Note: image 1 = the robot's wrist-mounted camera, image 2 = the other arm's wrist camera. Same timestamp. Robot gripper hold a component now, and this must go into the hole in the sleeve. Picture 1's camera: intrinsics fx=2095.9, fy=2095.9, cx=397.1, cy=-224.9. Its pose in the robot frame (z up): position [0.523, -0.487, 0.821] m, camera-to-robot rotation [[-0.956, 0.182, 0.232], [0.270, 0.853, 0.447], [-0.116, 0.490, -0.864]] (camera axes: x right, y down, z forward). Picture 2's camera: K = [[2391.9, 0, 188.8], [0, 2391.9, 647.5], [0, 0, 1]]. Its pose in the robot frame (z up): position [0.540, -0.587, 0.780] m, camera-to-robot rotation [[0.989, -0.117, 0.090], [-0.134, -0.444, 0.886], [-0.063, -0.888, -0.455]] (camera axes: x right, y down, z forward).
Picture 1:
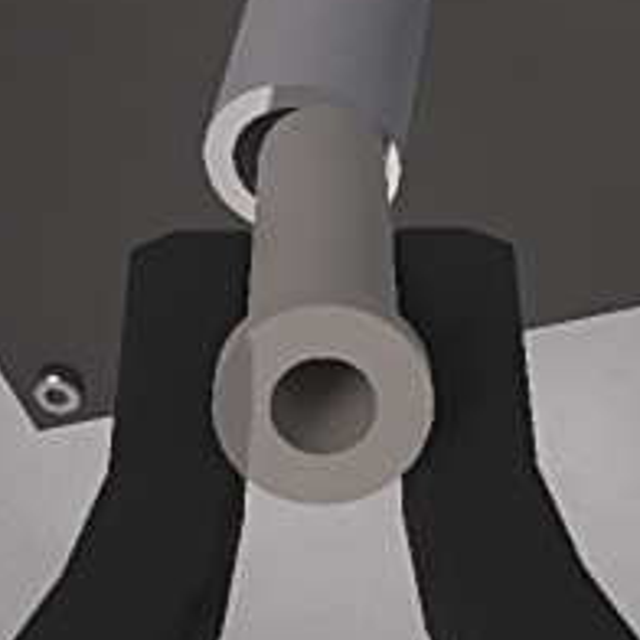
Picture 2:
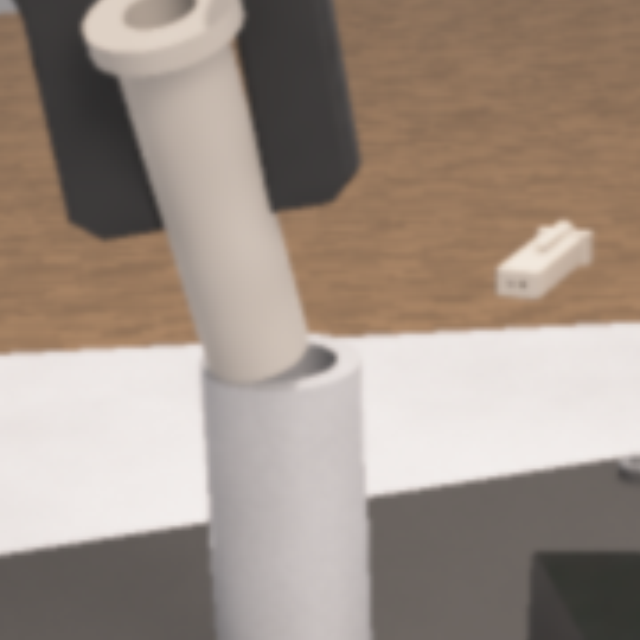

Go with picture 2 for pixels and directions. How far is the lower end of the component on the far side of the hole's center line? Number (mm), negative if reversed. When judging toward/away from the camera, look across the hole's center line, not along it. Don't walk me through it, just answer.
-1.0
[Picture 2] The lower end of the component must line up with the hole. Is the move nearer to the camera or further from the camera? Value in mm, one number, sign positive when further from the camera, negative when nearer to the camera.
+1.0
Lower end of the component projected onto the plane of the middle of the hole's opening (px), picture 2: (258, 366)
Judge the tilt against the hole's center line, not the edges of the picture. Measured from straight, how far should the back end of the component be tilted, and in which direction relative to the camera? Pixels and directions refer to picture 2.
16°, away from the camera
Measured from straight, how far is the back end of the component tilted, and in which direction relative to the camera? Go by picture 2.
16°, toward the camera
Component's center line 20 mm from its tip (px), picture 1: (322, 303)
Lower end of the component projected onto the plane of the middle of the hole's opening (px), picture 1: (325, 150)
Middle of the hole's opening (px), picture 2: (280, 361)
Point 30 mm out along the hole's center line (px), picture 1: (218, 507)
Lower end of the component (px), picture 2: (257, 349)
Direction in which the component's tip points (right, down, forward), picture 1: [-0.04, -0.22, 0.97]
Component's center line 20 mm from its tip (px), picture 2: (198, 143)
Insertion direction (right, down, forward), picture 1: [0.12, -0.49, 0.86]
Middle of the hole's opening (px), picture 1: (301, 163)
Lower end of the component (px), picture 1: (322, 165)
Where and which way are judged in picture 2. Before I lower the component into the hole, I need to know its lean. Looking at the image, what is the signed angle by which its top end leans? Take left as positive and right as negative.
11°
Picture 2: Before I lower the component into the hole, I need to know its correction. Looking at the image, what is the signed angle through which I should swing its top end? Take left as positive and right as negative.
-11°
